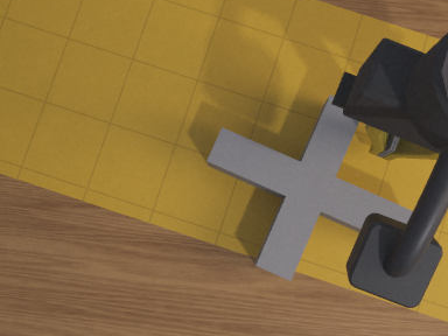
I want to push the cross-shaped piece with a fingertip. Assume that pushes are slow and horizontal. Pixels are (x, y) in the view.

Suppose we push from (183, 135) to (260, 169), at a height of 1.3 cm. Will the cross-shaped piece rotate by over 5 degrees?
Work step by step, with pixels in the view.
In the view, it goes mostly right.
The center of mass is at (308, 188).
The push's line passes through the center of mass.
Pushing right, through the center of mass, slides it with almost no turn.
Answer: No.
